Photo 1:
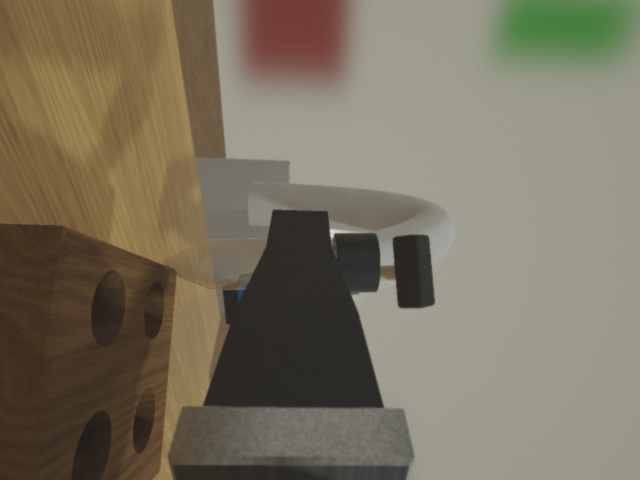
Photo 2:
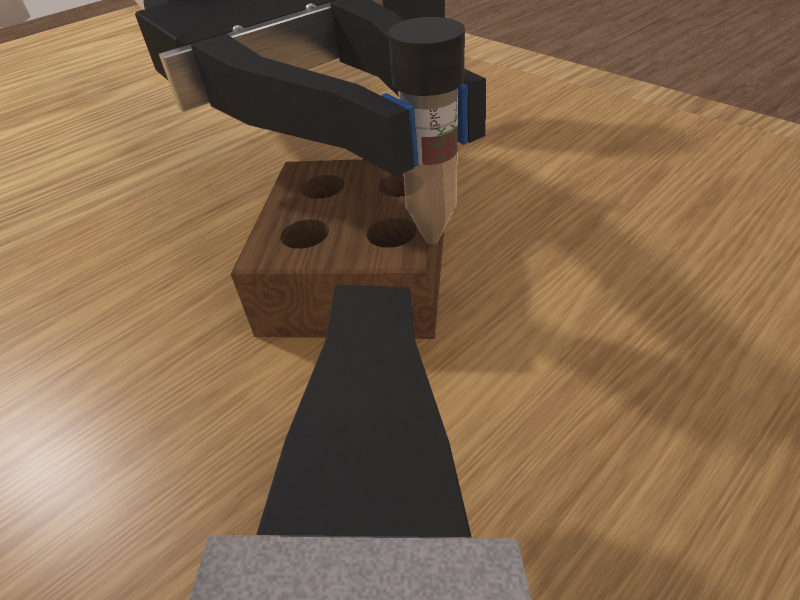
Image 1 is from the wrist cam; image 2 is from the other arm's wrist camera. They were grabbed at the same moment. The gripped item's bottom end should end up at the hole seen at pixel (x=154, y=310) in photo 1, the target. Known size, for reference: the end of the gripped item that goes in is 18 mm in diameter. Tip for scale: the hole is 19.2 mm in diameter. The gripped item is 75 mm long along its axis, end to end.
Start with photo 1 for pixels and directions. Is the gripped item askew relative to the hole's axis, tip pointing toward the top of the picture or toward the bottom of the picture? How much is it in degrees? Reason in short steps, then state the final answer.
Tip at (165, 264)
50 mm back along its center line: (306, 263)
If it were straight, that would be at (306, 268)
The difference has a component of 5.3 px toward the top of the picture
At about 2.78 px/mm, that's 5.3 / 2.78 = 1.9 mm
Its back end leans asin(1.9 / 50) = 2° that way, so its tip points toward the bottom of the picture
Answer: Down, 2 deg
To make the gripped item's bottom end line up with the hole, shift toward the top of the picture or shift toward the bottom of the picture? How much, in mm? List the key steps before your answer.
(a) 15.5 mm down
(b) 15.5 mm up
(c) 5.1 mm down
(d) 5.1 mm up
Tip at (165, 264), hole at (154, 310)
Gap along the axis ≈ 0.2 mm
Pushed straight in, it lands at (164, 264)
Its miss has a component of 45.7 px toward the top of the picture
Scale that way ≈ 2.94 px/mm
Offset = 45.7 / 2.94 = 15.5 mm
Answer: a
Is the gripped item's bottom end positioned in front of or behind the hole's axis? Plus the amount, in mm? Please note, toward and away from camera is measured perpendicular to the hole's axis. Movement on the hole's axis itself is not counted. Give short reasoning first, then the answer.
Photo 1: tip at (165, 264), hole at (154, 310)
Photo 2: tip at (432, 240), hole at (391, 232)
Let g be the gap along the axis, d the offset away from photo 1's camera, and s the offset downward in photo 1
s ≈ -15.5 mm
In photo 1 it looks 2.1 mm out along the axis: 0.95 g + 0.31 d + 0.02 s = 2.1
In photo 2 it looks -5.0 mm out along the axis: 0.81 g - 0.58 d + 0.08 s = -5.0
Solving: g = 0.3 mm, d = 6.9 mm
Answer: Behind, 6.9 mm
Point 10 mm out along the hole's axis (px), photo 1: (185, 310)
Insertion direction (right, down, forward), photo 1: [-1.00, -0.03, -0.05]
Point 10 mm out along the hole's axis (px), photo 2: (388, 210)
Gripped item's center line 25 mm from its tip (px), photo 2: (430, 182)
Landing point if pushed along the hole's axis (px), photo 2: (432, 241)
